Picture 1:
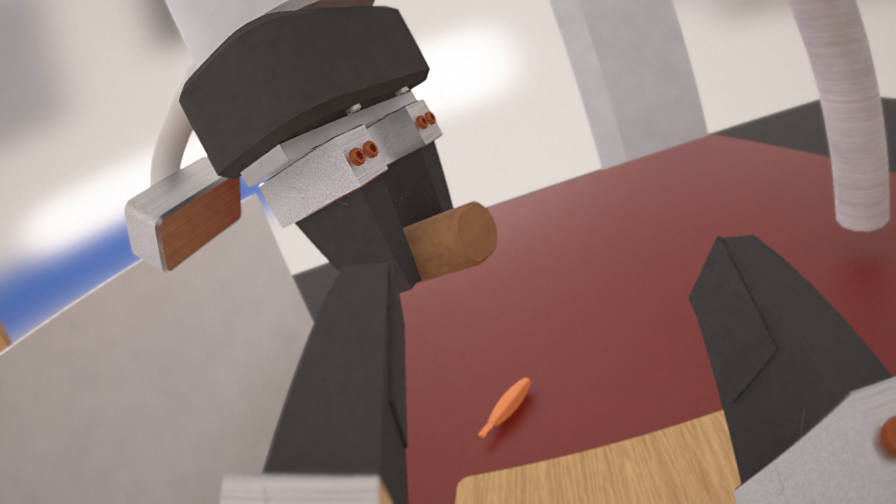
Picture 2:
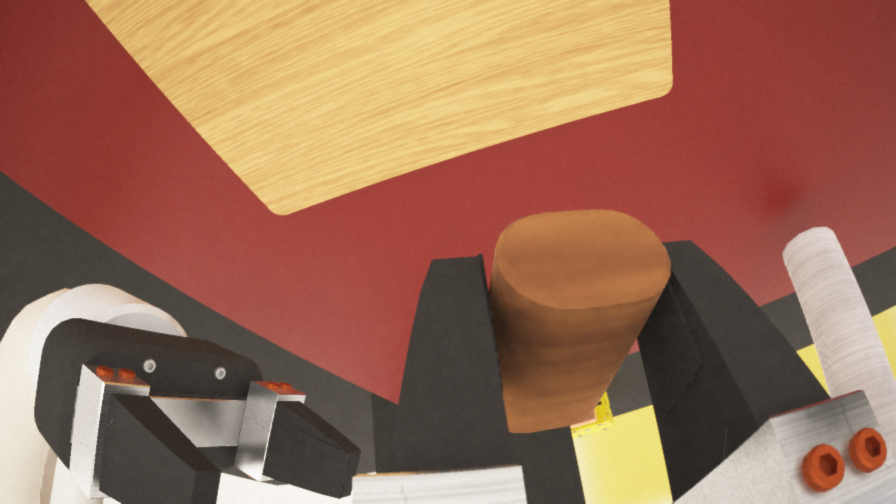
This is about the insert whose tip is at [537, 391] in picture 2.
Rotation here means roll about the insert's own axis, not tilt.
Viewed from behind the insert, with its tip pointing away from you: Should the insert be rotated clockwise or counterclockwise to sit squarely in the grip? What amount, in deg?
5° clockwise
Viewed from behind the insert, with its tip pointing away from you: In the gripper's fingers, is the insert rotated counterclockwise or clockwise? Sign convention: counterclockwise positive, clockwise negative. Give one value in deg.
5
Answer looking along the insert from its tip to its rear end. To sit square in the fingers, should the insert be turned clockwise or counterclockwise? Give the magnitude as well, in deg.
5° counterclockwise
